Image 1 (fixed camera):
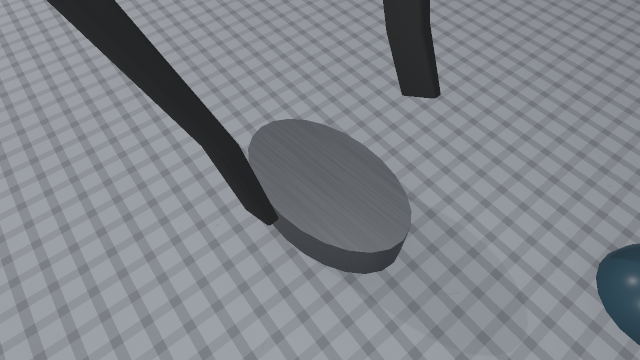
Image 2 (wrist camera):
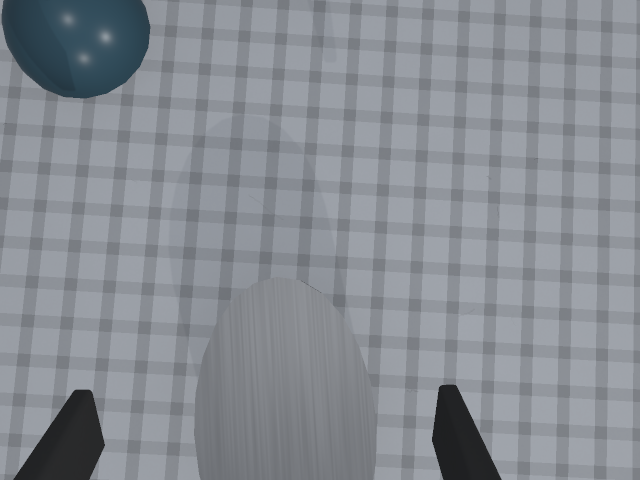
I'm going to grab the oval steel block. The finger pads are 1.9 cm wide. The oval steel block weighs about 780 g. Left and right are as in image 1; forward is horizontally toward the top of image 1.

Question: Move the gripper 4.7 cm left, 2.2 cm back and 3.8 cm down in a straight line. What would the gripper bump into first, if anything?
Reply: The oval steel block
